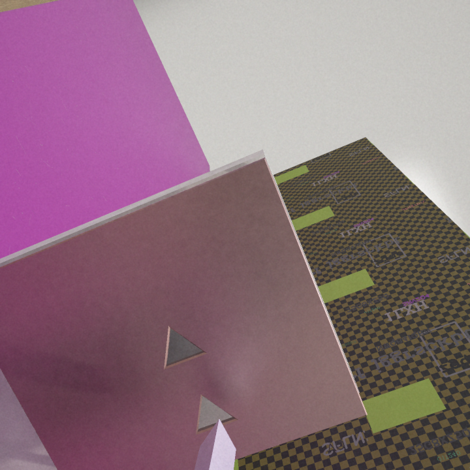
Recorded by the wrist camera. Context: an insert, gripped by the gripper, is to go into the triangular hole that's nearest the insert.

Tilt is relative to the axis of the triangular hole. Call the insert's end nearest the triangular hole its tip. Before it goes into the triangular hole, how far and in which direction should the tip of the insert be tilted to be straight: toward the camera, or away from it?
4° toward the camera
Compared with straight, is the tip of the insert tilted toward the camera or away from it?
The tip is tilted 4° away from the camera.
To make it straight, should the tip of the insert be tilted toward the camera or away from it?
The tip should be tilted 4° toward the camera.
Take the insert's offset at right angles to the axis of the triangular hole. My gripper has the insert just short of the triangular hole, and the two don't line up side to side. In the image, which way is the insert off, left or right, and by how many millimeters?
Right, 3.6 mm
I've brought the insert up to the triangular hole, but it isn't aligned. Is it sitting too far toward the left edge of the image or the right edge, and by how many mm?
The right edge, 3.6 mm
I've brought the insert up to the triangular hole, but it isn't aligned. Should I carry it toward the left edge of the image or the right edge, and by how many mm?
The left edge, 3.6 mm
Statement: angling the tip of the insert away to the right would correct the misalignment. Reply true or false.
false
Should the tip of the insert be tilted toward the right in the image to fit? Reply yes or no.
no
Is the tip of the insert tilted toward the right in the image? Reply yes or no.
yes
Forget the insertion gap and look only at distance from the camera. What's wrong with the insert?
Too close to the camera.
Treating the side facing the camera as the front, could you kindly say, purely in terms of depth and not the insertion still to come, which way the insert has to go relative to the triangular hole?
Toward the back
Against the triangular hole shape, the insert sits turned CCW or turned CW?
CW
